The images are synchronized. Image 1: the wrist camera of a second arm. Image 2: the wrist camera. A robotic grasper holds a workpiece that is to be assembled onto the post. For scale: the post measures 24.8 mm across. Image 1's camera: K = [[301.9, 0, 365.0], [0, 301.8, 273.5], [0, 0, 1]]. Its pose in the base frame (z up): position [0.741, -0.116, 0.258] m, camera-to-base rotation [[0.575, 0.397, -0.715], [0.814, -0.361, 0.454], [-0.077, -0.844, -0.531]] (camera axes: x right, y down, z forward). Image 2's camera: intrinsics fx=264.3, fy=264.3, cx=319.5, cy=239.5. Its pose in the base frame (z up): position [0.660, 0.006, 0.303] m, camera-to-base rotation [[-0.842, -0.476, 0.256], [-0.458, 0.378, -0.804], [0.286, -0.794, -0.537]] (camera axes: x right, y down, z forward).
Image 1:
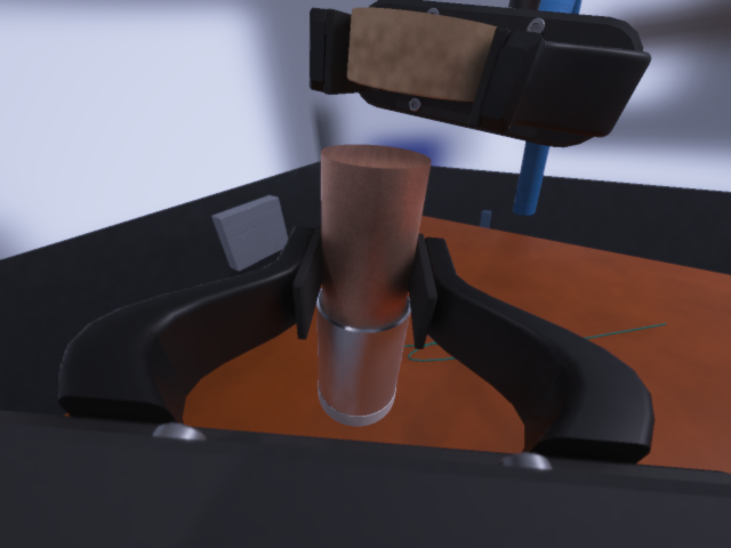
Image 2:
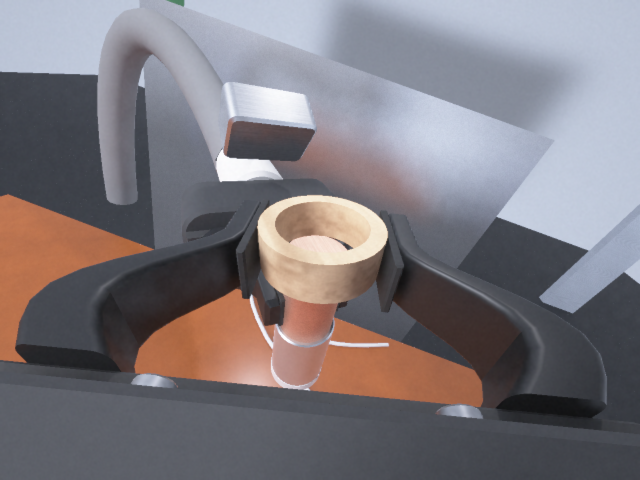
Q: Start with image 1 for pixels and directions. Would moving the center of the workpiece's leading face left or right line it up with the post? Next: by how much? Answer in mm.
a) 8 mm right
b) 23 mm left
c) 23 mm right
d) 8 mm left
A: d

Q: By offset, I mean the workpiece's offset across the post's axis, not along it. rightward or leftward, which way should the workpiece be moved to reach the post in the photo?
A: leftward

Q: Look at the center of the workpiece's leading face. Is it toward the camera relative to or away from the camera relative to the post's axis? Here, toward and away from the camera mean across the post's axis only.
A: Away

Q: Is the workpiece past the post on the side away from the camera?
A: Yes

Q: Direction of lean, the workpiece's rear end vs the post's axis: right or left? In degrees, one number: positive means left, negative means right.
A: -4

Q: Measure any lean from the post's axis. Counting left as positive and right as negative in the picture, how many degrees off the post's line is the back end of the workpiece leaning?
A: -4°

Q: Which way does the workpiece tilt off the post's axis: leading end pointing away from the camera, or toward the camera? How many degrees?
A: Away, 4 degrees

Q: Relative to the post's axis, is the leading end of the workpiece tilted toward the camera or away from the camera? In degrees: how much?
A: Away, 4 degrees
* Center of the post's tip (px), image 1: (376, 154)
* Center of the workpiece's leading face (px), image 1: (416, 88)
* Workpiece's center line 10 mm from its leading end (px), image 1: (425, 37)
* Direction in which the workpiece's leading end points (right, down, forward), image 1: [-0.12, 0.79, 0.60]
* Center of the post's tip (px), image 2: (318, 254)
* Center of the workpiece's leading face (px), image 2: (319, 259)
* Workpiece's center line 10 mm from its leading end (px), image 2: (322, 231)
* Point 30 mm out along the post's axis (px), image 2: (333, 182)
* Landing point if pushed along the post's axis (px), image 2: (313, 289)
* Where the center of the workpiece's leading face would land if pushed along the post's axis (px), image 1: (408, 145)
